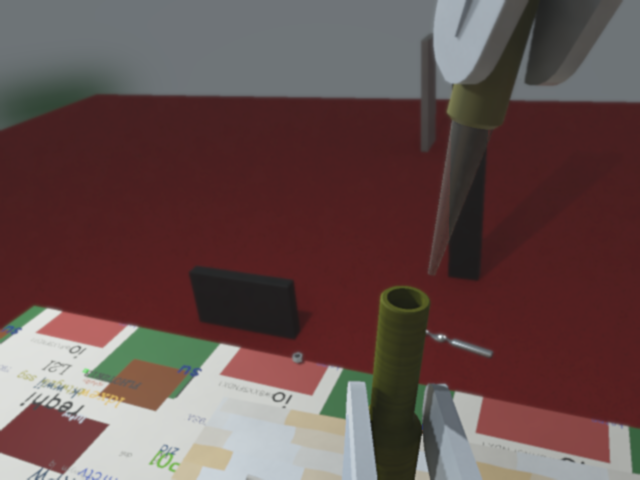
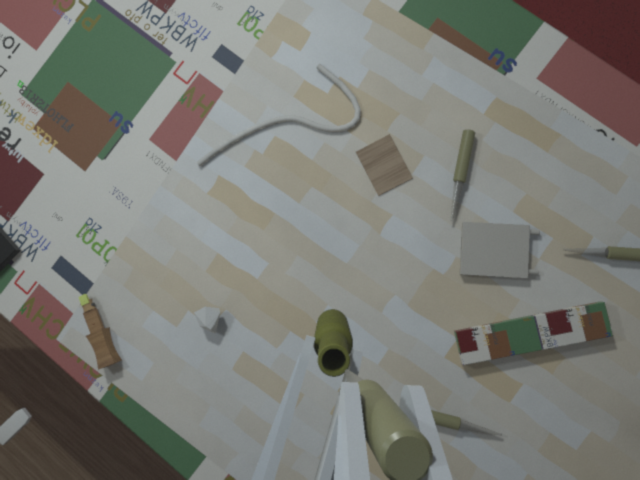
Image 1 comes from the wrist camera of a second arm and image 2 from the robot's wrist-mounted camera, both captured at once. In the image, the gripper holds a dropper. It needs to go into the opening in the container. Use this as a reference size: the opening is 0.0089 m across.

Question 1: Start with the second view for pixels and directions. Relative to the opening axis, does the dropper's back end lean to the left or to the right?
right
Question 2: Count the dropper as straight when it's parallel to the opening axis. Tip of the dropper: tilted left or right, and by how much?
Left by 7°
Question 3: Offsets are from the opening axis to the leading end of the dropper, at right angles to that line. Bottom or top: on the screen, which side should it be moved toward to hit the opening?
top
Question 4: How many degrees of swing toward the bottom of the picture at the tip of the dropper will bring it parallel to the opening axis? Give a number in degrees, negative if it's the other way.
1
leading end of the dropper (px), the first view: [431, 273]
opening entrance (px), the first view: [405, 298]
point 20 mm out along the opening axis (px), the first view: [414, 222]
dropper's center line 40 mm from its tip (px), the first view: [479, 99]
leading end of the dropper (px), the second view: [347, 371]
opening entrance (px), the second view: [333, 360]
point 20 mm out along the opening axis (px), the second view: [334, 371]
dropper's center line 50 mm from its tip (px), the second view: [375, 413]
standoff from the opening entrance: 8 mm
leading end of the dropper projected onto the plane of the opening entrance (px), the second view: [346, 367]
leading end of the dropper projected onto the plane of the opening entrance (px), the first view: [427, 301]
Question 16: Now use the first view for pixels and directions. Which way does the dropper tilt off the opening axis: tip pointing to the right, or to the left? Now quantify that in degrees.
left, 6°
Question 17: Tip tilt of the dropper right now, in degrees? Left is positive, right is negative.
+6°
